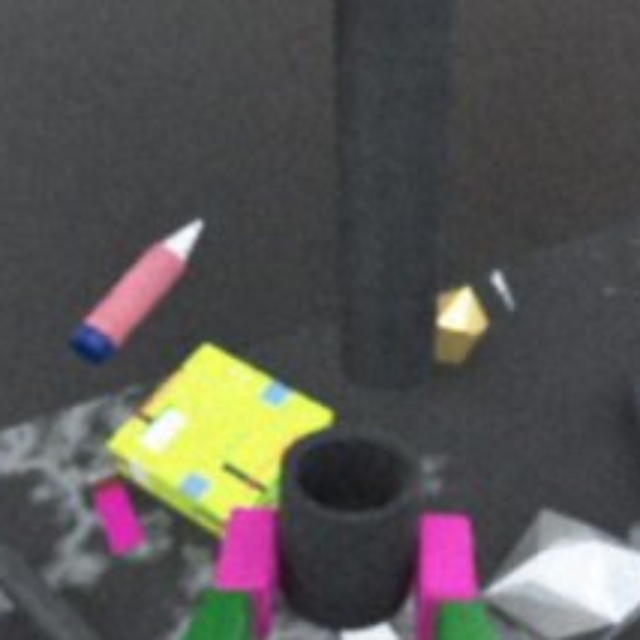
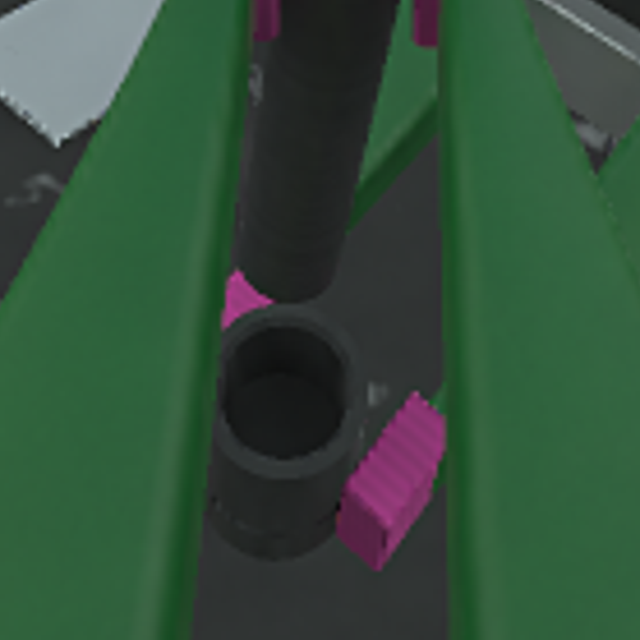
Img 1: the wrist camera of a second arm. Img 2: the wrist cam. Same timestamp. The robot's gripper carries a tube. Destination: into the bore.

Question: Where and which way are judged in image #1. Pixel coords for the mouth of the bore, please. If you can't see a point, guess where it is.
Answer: (350, 469)

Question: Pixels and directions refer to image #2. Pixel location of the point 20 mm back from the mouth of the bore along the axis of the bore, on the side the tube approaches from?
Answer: (292, 303)

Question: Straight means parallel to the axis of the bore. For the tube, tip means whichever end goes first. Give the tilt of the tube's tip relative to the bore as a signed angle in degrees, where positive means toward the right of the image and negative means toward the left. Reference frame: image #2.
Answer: -3°

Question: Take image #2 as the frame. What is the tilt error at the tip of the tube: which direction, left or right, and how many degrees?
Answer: Left, 3°

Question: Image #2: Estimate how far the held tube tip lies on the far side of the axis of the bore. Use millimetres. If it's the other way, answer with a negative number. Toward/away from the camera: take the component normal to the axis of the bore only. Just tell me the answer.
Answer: 5.2

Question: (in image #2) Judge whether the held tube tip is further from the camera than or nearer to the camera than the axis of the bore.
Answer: Further

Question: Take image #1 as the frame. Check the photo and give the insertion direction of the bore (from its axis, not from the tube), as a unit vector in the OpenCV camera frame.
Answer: [-0.04, 0.84, 0.54]

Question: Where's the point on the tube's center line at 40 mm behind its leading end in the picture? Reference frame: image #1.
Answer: (393, 61)

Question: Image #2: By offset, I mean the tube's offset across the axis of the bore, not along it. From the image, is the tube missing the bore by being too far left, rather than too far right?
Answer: Yes

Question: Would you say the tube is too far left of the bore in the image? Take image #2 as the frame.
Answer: Yes

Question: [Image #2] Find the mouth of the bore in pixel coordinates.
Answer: (284, 386)

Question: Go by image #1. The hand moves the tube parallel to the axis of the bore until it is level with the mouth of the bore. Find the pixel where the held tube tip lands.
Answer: (377, 487)

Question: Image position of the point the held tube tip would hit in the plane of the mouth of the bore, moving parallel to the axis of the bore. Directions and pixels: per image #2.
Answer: (279, 344)

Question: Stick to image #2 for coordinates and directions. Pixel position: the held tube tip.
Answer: (288, 252)

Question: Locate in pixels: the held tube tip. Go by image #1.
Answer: (386, 362)

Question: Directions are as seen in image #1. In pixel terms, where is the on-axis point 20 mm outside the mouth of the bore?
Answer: (357, 357)

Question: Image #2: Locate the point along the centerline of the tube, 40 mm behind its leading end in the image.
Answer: (328, 46)

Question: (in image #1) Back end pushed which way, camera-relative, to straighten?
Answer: Away from the camera.
